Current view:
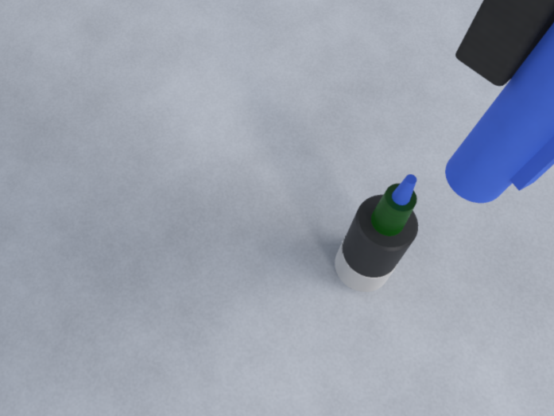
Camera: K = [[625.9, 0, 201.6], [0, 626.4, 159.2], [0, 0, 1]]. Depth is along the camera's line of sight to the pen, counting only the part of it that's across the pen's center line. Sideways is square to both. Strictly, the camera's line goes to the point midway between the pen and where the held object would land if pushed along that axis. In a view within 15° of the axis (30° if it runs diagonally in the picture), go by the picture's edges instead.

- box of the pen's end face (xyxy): [405, 174, 416, 184]
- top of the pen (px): [411, 179]
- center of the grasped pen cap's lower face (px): [474, 177]
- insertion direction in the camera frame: [0.02, 0.50, 0.87]

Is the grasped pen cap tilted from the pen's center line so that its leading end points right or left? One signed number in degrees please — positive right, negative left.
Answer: -3

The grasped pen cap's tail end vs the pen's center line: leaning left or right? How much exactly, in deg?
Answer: 3 degrees right
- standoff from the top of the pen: 2.3 mm
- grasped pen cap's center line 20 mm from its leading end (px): [520, 125]
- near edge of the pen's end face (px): [408, 183]
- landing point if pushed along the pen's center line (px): [470, 182]
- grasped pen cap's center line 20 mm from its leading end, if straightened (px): [515, 121]

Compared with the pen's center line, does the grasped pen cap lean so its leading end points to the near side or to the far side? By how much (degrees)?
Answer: 1 degree to the far side

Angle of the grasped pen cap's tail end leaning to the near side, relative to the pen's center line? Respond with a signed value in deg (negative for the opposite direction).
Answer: 1
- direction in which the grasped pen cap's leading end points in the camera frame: [-0.01, 0.47, 0.88]
